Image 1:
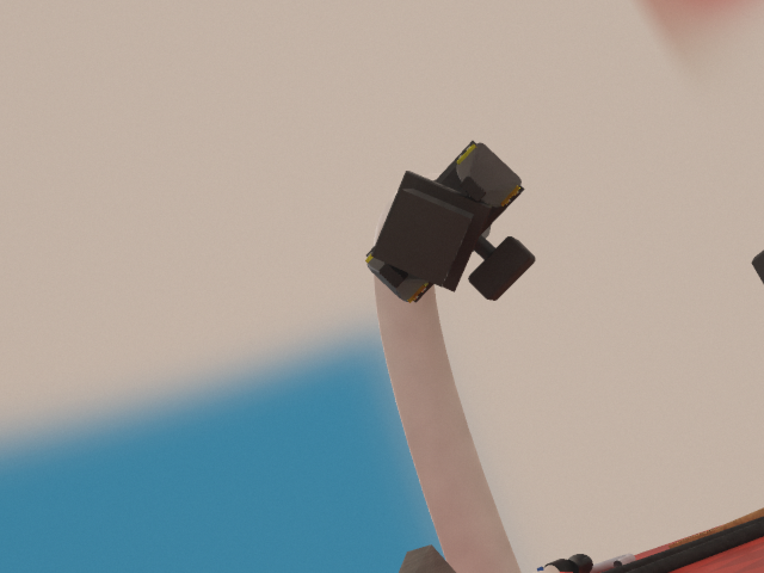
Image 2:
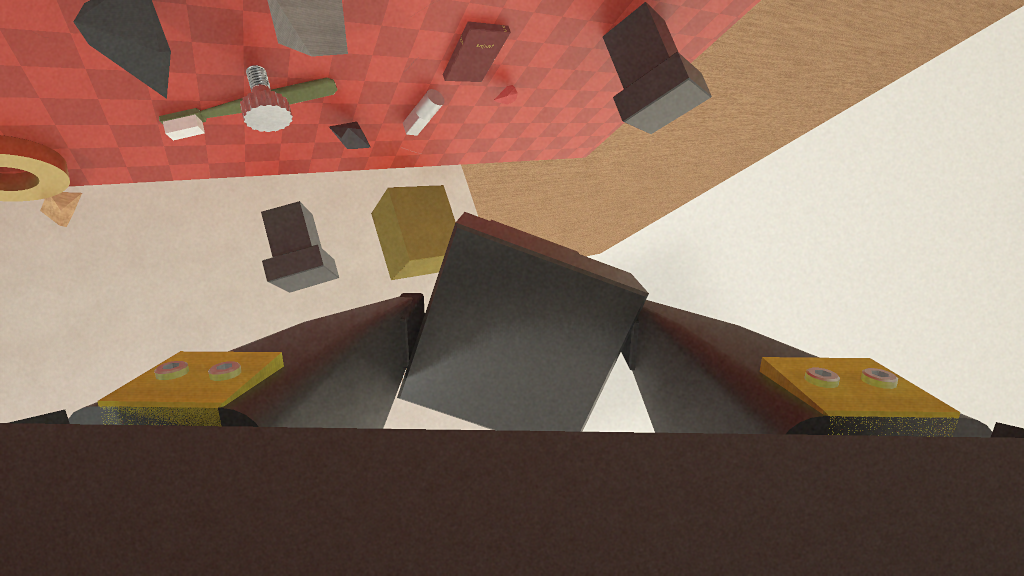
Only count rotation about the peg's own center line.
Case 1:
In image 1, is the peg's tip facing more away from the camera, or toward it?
Toward

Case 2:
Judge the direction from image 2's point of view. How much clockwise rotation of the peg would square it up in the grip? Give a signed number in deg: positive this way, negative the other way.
-20

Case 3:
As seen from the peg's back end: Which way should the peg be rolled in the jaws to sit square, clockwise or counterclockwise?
Counterclockwise
